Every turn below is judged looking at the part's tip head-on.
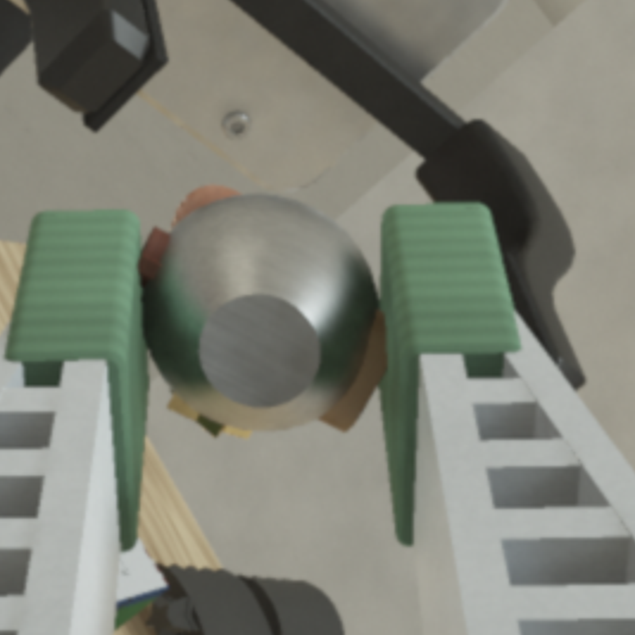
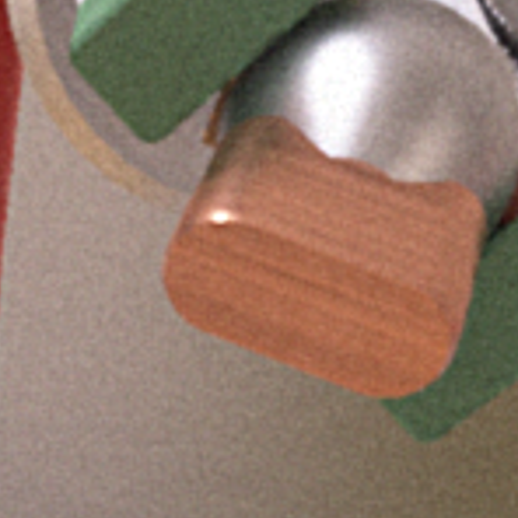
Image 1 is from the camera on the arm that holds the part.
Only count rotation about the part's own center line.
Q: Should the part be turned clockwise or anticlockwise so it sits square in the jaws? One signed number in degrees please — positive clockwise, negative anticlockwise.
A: 28.9

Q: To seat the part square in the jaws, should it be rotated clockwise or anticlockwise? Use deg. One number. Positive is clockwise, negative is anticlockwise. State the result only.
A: 28.9
